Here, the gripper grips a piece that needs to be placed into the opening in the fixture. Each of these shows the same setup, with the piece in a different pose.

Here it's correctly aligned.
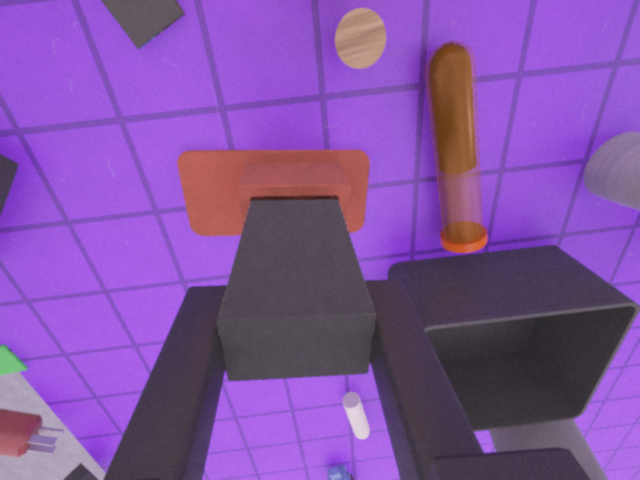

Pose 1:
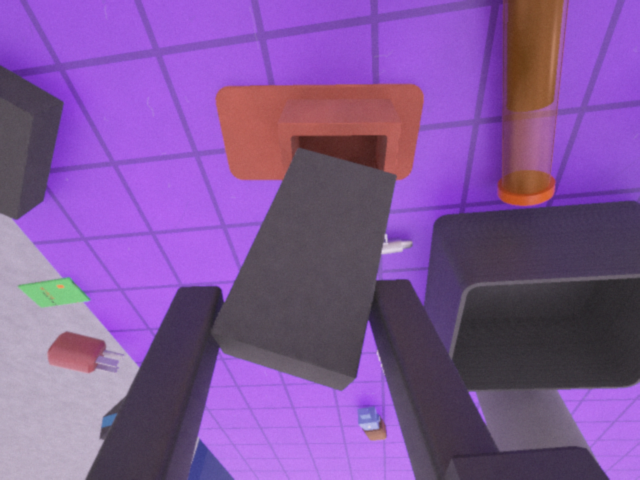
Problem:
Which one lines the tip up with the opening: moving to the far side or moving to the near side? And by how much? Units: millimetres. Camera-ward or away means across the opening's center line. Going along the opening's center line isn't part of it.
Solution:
2.4 mm to the near side
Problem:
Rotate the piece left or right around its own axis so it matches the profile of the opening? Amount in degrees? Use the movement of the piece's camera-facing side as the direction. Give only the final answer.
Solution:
10° left
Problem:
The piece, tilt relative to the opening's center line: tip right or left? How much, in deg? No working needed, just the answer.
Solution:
15° right
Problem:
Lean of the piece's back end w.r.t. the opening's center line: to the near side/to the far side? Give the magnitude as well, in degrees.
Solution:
17° to the far side
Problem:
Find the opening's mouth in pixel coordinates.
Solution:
(338, 162)

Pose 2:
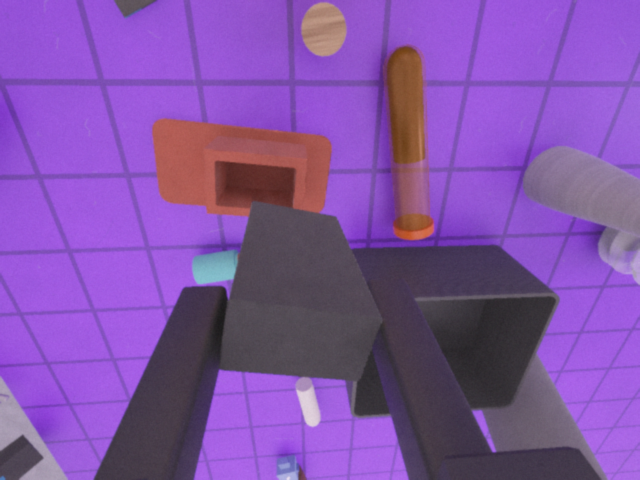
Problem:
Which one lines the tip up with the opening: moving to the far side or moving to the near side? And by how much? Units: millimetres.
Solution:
10.5 mm to the near side
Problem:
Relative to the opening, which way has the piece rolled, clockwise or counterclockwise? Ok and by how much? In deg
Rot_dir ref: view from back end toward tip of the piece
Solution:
7° clockwise
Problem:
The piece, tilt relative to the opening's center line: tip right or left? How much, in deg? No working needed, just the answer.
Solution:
1° left
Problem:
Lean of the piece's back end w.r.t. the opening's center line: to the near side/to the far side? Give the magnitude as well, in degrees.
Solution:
3° to the near side
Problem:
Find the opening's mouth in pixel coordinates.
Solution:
(255, 187)

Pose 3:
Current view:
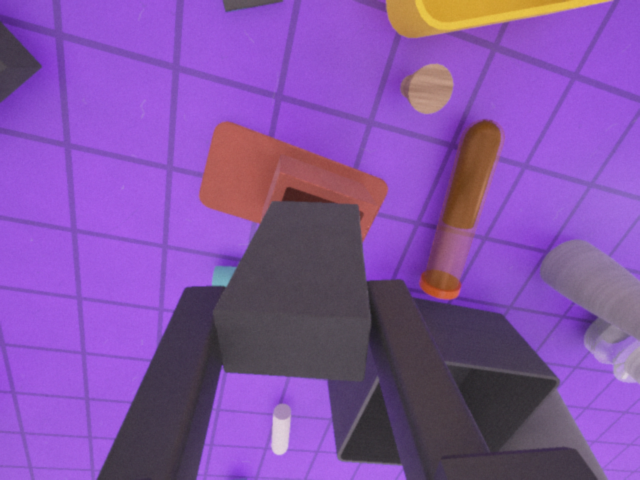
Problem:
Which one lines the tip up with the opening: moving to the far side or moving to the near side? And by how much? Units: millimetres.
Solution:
2.4 mm to the far side
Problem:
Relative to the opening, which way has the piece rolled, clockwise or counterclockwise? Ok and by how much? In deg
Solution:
21° counterclockwise
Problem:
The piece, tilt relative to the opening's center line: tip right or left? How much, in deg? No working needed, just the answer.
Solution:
9° right
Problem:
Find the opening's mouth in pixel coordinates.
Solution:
(318, 221)

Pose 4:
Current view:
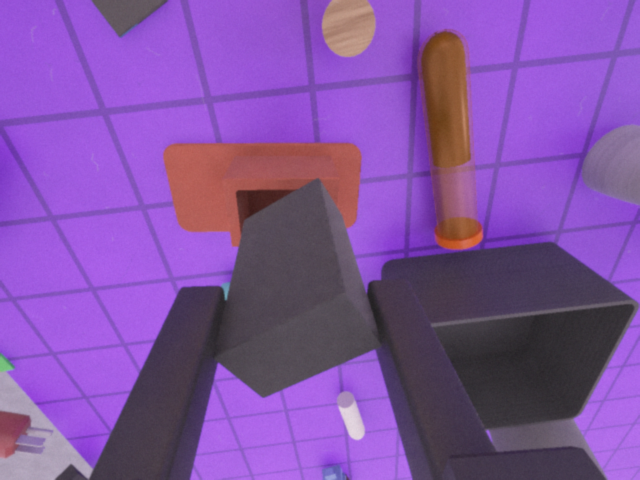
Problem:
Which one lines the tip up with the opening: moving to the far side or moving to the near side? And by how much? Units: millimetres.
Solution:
1.7 mm to the near side
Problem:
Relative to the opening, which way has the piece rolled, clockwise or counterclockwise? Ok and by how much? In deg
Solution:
31° counterclockwise
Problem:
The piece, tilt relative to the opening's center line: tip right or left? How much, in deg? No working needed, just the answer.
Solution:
1° left
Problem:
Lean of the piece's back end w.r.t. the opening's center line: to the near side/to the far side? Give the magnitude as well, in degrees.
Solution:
2° to the far side
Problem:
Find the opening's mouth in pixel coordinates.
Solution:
(283, 214)

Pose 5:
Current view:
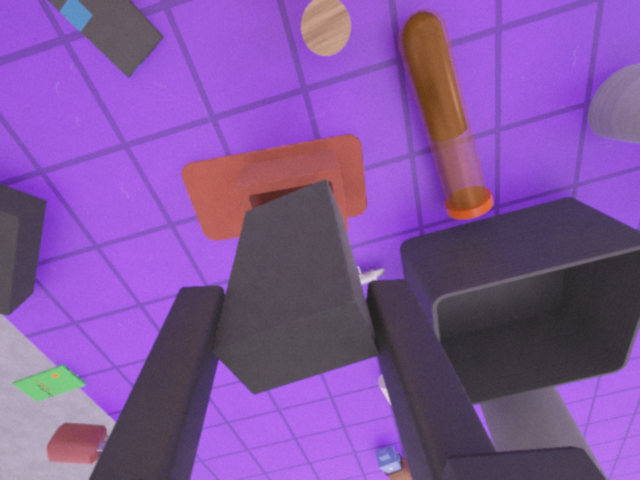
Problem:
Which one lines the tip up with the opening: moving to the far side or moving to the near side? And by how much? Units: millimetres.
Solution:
2.9 mm to the far side
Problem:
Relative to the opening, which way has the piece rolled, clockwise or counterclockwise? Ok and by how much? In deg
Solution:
13° counterclockwise
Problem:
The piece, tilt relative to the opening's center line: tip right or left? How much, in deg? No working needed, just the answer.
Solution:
0°
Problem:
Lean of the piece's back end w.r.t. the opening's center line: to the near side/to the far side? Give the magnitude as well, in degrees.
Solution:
4° to the far side
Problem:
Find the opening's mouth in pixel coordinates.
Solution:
(294, 210)
